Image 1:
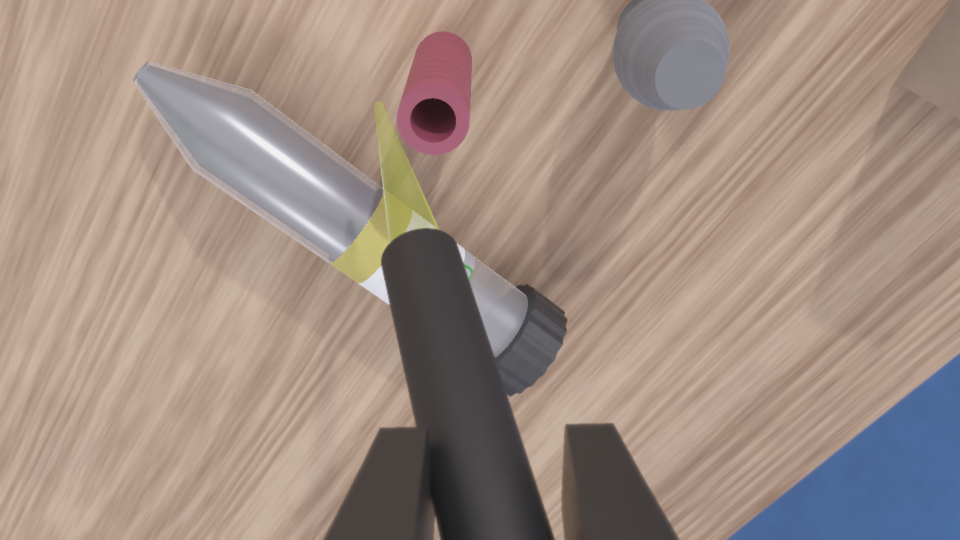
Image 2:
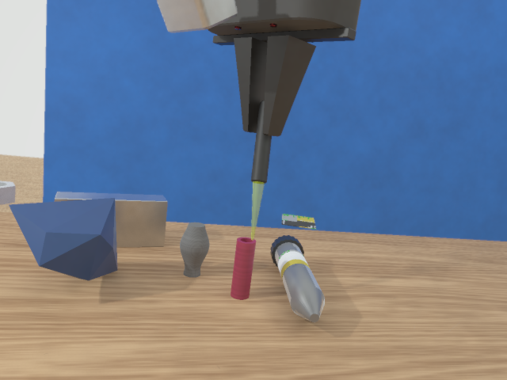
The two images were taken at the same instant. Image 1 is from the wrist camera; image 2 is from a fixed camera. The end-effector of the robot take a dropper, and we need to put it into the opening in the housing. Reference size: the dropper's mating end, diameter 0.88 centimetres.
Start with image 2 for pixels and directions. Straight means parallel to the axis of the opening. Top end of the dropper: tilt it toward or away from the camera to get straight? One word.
toward

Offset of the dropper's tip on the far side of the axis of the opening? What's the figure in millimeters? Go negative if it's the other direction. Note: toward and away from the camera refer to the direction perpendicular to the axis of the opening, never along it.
-10.4
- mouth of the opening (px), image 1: (433, 120)
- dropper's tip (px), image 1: (378, 105)
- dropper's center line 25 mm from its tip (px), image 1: (399, 183)
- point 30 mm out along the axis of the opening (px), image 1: (422, 181)
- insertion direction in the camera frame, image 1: [0.00, -0.51, 0.86]
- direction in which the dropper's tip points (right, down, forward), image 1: [-0.24, -0.69, 0.68]
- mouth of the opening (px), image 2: (246, 240)
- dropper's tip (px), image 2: (252, 240)
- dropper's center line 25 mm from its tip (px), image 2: (256, 206)
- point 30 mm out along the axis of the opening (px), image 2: (251, 201)
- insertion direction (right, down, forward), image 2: [-0.12, 0.97, 0.19]
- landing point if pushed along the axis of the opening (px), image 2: (251, 245)
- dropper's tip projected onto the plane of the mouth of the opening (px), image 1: (381, 98)

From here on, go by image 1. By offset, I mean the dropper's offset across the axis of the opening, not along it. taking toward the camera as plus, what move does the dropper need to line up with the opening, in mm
-1.3 mm

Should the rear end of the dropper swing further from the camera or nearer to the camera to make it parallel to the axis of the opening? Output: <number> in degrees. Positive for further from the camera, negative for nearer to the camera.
-9

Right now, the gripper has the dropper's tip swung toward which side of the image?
Left

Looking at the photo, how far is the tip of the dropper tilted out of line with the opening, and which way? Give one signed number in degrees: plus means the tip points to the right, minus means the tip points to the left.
-18°
